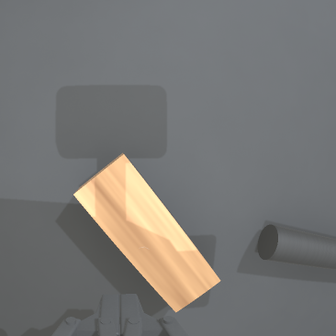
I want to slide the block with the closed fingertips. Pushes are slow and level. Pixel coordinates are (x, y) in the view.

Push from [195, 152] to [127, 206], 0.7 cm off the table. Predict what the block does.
It slides, and turns counterclockwise by about 40° (seen from above).
